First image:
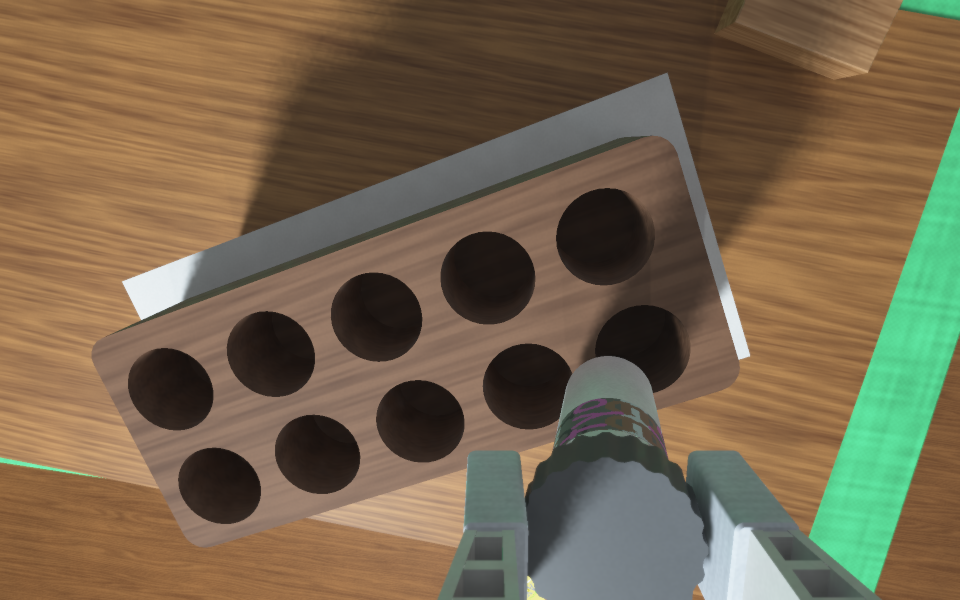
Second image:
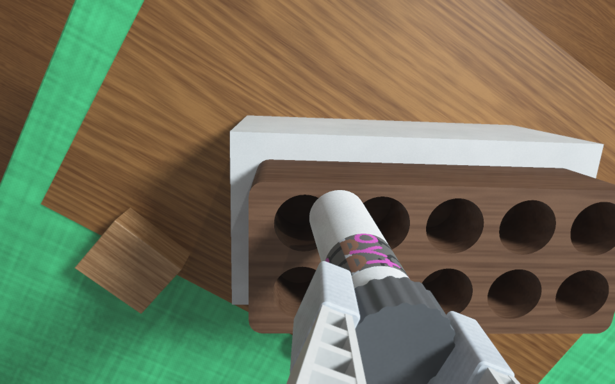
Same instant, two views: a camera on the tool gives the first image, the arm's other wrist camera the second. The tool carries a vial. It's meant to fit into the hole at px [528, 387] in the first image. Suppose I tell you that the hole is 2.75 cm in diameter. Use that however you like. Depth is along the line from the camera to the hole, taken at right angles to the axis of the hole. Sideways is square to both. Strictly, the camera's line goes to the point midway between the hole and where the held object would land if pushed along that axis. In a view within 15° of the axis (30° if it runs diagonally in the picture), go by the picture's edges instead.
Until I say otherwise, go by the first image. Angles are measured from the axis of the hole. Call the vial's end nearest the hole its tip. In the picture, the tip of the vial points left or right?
right
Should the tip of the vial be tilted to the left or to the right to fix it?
The tip should be tilted to the left.
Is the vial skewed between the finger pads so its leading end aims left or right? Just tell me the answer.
Right
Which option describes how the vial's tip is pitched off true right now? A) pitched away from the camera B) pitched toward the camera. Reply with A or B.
A
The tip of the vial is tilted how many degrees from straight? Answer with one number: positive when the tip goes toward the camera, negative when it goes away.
-6°
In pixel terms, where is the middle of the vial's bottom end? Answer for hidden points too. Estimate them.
(608, 397)
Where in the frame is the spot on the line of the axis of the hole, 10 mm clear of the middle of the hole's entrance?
(528, 400)
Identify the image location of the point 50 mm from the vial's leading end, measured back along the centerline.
(609, 470)
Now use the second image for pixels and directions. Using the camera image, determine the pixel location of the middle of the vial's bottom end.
(336, 215)
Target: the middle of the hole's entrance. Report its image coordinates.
(380, 225)
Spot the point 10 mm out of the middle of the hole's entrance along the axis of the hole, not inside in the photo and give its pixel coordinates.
(385, 233)
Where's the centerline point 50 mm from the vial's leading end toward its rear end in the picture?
(367, 283)
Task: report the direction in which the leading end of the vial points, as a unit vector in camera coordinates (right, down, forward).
[-0.14, -0.38, 0.91]
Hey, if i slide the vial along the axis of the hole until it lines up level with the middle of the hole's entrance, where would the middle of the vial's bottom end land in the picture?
(334, 209)
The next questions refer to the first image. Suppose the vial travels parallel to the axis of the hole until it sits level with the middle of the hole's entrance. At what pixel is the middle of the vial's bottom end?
(605, 386)
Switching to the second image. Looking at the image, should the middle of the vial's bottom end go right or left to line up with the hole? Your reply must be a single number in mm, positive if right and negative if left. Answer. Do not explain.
+15
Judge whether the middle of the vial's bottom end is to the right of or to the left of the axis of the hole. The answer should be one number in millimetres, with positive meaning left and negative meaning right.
+15
